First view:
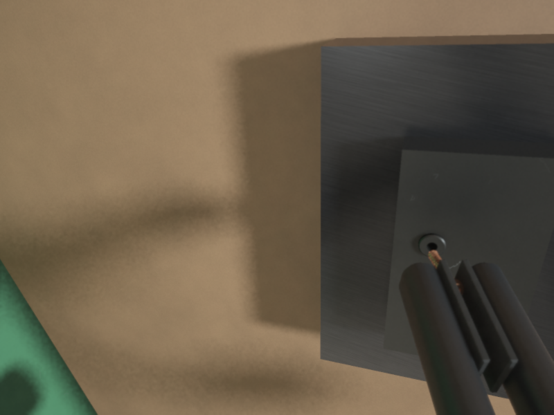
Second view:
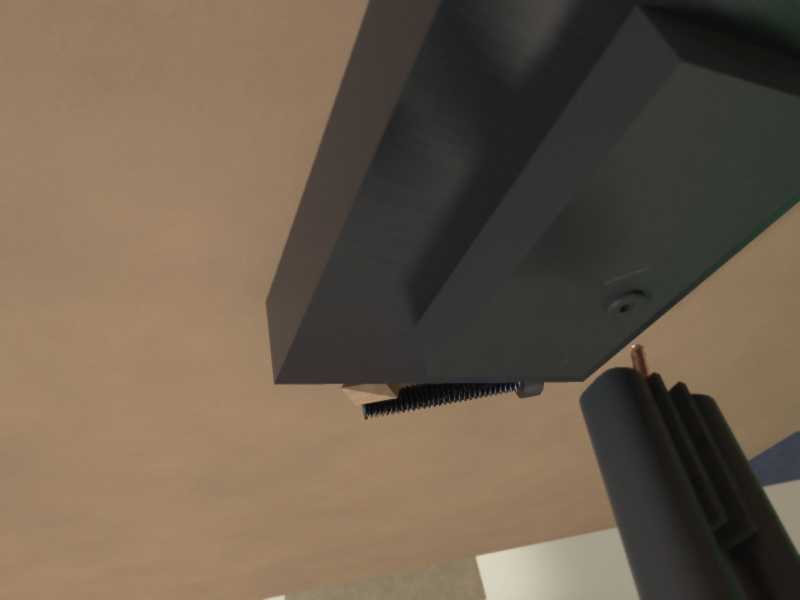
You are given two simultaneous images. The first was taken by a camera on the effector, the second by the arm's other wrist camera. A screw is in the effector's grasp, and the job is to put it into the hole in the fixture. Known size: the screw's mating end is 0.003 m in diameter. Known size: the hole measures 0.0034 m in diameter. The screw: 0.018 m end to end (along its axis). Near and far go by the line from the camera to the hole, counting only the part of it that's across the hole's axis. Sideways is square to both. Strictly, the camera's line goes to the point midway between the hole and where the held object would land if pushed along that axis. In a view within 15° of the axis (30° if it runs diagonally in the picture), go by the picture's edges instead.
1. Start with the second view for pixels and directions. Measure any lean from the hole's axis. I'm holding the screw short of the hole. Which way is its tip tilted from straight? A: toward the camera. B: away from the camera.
B

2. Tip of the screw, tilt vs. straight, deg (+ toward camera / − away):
-13.5°

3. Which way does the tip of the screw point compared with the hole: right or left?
Right

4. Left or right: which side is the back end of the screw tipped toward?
Left

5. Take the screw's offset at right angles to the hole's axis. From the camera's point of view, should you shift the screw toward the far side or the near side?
The near side

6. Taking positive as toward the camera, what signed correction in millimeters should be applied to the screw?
+1.7 mm

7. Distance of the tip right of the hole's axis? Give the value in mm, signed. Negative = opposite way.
-1.9

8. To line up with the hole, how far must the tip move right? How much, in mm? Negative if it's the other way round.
1.9
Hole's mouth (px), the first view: (432, 246)
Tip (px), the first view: (432, 254)
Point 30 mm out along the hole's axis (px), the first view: (432, 307)
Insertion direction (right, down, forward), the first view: [0.31, -0.45, 0.84]
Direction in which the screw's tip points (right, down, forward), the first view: [0.00, -0.44, 0.90]
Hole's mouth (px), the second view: (627, 307)
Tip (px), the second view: (637, 348)
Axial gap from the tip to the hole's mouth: 8.3 mm
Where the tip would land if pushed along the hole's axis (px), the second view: (620, 314)
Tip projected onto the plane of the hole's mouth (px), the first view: (432, 240)
